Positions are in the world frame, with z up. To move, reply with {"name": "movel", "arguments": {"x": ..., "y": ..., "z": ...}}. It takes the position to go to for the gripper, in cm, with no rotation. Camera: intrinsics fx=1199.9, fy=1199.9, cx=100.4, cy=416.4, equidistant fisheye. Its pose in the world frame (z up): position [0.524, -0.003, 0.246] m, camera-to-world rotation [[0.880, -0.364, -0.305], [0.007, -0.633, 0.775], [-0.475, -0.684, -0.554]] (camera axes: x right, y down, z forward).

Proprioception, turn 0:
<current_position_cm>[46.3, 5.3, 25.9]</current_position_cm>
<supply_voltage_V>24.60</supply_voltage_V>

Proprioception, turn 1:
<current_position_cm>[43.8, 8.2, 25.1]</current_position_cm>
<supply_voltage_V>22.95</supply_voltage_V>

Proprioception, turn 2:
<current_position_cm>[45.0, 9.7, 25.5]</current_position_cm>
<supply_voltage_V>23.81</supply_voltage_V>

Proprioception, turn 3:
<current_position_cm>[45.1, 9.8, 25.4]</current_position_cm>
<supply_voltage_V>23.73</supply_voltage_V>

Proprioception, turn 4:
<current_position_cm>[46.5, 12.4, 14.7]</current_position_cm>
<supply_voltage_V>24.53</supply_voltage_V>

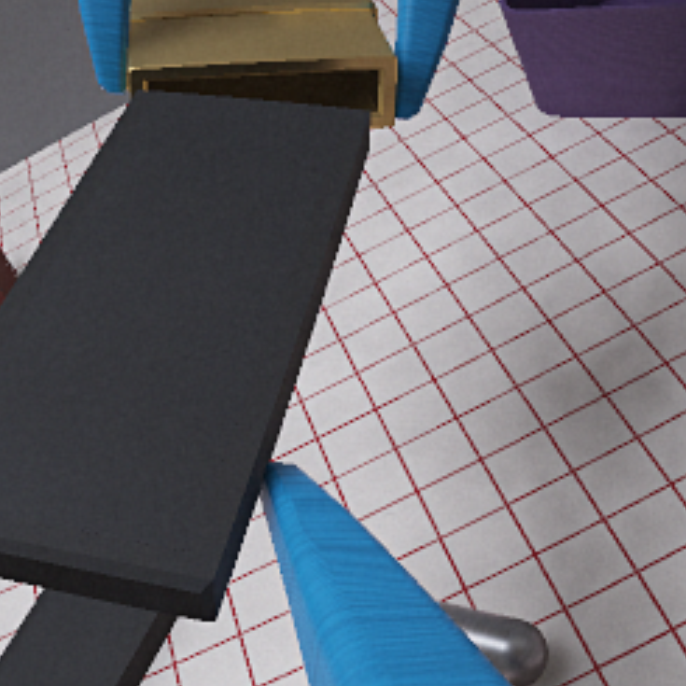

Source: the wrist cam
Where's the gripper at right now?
[46.5, 12.4, 14.7]
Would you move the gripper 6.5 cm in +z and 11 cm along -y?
{"name": "movel", "arguments": {"x": 46.5, "y": 1.4, "z": 21.2}}
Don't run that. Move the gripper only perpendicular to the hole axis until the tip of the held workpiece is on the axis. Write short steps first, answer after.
Now at [46.5, 12.4, 14.7]
Move by [0.3, 0.0, -0.2]
x: 46.5 + 0.3 = 46.8
y: 12.4 + 0.0 = 12.4
z: 14.7 - 0.2 = 14.5
So: {"name": "movel", "arguments": {"x": 46.8, "y": 12.4, "z": 14.5}}
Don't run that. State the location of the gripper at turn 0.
[46.3, 5.3, 25.9]
